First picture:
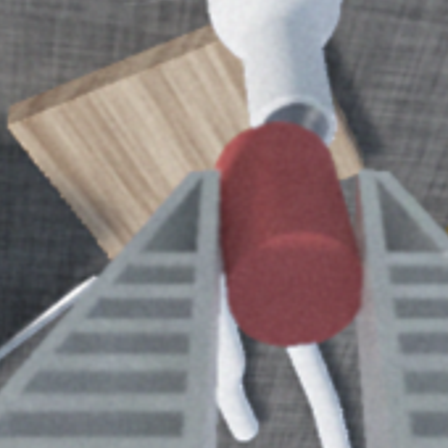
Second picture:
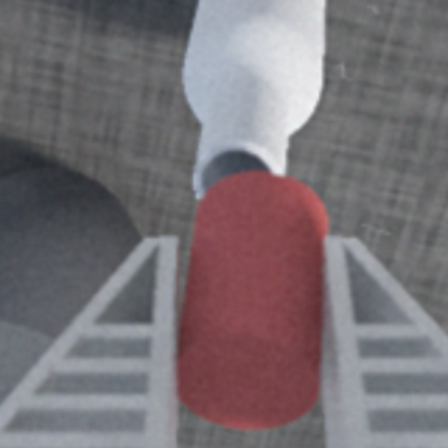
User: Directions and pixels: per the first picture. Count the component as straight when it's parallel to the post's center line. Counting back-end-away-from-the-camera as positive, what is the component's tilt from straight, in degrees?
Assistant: -10.9 degrees
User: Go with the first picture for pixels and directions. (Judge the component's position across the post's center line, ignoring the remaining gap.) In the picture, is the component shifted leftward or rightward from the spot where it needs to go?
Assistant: It's shifted leftward.
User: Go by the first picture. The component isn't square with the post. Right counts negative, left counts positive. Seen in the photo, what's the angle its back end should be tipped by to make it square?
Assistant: 2.0°
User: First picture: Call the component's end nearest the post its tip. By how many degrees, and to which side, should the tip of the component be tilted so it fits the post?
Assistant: 2.0° to the right
